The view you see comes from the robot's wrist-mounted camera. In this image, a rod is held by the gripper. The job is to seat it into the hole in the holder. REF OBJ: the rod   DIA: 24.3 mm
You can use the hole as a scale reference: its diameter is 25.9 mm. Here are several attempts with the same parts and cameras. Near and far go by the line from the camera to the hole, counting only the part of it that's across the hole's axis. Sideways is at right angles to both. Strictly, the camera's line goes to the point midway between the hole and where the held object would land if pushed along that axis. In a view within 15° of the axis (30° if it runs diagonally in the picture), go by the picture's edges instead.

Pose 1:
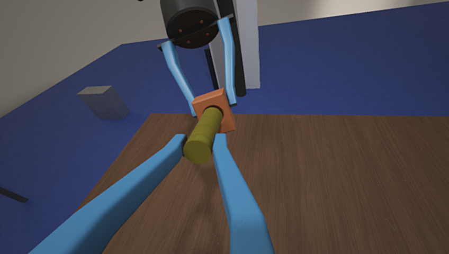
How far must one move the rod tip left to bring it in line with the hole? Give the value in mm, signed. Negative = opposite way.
-0.8

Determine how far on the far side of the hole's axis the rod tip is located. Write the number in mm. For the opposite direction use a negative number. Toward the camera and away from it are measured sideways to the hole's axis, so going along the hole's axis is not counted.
-2.3

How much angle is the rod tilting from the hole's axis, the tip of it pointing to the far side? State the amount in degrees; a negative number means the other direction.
-5.3
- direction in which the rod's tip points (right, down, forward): [0.12, -0.46, 0.88]

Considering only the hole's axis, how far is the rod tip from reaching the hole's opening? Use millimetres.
Can't tell exactly at this size: probably 0 to 19 mm. A closer look would help.

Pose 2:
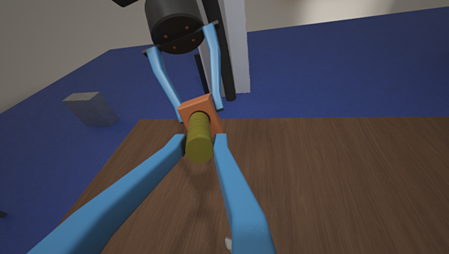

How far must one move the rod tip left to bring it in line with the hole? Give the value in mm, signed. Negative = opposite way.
-1.3

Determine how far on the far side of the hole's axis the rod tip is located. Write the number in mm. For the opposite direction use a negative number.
-1.6

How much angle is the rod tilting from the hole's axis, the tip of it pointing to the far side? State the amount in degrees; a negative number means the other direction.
3.5
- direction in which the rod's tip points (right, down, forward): [-0.15, -0.36, 0.92]

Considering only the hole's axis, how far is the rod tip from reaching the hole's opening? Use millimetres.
Can't tell exactly at this size: probably 0 to 15 mm. A closer look would help.
